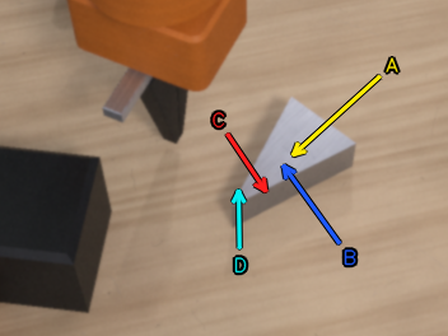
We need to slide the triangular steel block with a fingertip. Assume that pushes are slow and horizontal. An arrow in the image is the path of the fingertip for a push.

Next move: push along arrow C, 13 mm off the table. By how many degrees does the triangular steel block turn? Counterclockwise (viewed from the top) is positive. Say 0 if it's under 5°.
24

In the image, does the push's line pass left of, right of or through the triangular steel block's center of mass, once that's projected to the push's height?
Left of it

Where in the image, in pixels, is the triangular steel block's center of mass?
(293, 159)

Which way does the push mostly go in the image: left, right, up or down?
down
